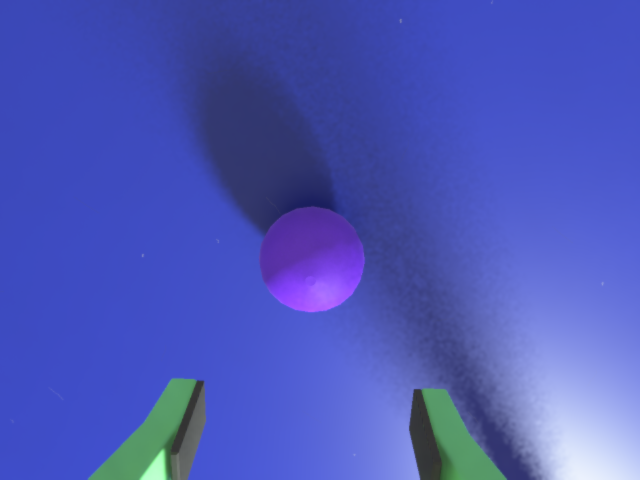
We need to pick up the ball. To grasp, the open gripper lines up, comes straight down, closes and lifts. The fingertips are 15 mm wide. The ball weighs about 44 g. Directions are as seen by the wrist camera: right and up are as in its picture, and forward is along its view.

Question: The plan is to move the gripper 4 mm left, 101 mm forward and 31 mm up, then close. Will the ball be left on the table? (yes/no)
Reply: no

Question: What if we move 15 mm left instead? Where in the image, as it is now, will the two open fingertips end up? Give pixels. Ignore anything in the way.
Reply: (154, 400) and (359, 408)

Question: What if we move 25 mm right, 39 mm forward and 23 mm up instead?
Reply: (294, 308) and (459, 315)
